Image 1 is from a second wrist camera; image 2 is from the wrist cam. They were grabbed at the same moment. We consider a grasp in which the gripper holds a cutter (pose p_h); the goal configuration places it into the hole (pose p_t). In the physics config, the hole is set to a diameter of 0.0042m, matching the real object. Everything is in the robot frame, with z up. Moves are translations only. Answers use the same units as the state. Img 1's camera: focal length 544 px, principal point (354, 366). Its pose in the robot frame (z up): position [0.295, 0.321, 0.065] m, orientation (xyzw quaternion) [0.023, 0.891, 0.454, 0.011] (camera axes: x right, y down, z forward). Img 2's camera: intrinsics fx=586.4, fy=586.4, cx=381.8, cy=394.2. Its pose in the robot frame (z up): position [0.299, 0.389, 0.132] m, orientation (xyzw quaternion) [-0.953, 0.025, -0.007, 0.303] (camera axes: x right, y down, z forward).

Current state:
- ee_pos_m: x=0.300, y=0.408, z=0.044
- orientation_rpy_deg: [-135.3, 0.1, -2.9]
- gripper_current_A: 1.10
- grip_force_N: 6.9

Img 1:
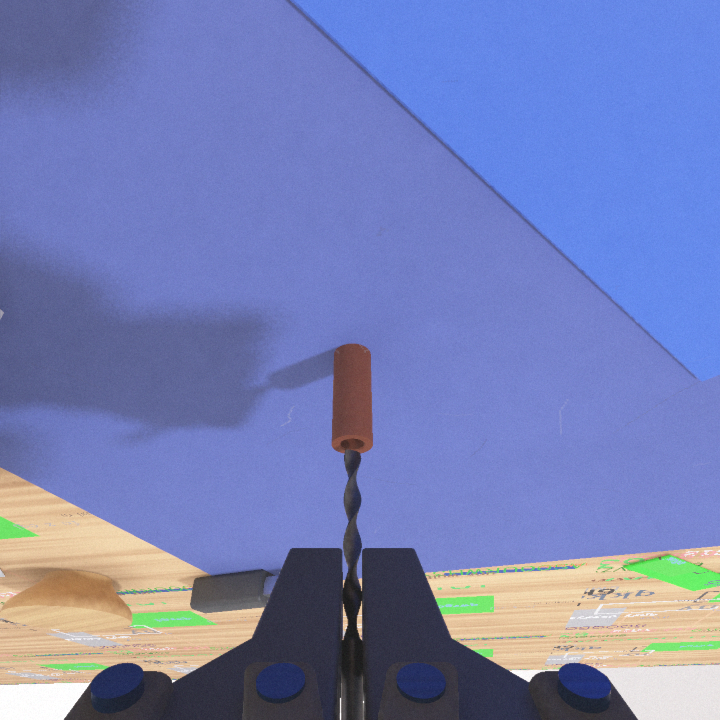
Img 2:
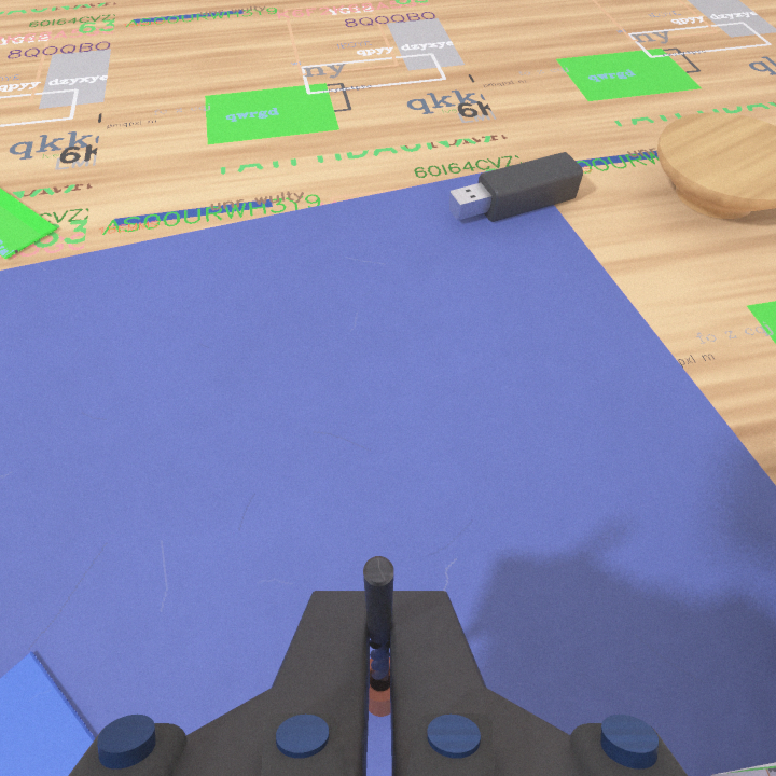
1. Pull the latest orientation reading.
[-135.3, 0.1, -2.9]
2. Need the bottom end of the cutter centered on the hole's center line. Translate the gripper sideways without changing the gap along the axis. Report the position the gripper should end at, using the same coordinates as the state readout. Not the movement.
x=0.300, y=0.408, z=0.044
